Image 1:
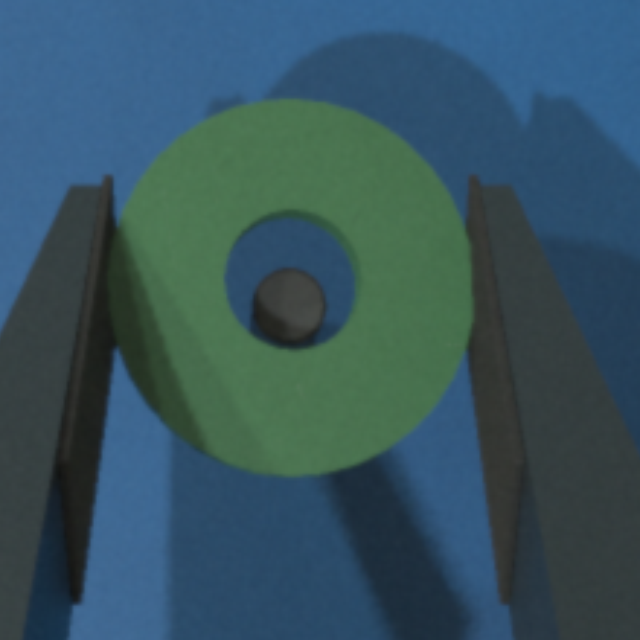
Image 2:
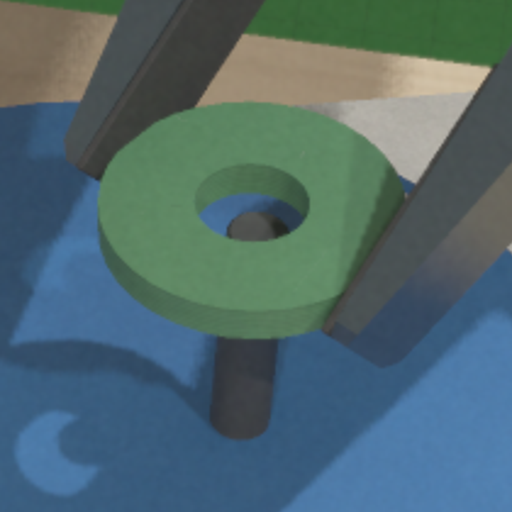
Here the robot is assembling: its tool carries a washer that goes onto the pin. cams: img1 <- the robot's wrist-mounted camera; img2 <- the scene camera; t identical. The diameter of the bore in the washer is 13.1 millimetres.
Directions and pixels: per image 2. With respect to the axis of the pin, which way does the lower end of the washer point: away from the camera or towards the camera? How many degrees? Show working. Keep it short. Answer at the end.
Lower end at [251, 232]
10 mm back along its center line: [253, 166]
If it were straight, that would be at [257, 169]
The difference has a component of 2.3 px away from the camera
At about 6.22 px/mm, that's 2.3 / 6.22 = 0.4 mm
Its tail end leans asin(0.4 / 10) = 2° that way, so its lower end points towards the camera
Answer: 2° towards

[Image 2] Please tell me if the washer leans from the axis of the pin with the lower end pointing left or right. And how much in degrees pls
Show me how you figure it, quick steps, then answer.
Lower end at [251, 232]
10 mm back along its center line: [253, 166]
If it were straight, that would be at [257, 169]
The difference has a component of 4.3 px left
At about 8.95 px/mm, that's 4.3 / 8.95 = 0.5 mm
Its tail end leans asin(0.5 / 10) = 3° that way, so its lower end points right
Answer: 3° right

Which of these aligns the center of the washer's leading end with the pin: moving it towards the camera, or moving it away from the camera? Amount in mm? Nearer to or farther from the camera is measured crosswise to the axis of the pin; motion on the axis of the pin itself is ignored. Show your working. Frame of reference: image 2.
Lower end at [251, 232], pin at [258, 231]
Gap along the axis ≈ 1.2 mm
Pushed straight on, it lands at [250, 239]
Its miss has a component of 8.9 px towards the camera
Scale that way ≈ 6.22 px/mm
Offset = 8.9 / 6.22 = 1.4 mm
Answer: 1.4 mm away
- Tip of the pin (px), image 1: [289, 305]
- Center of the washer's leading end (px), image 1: [288, 286]
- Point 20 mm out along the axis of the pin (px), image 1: [297, 272]
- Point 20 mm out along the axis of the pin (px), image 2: [271, 104]
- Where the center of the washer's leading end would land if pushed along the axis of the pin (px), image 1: [288, 287]
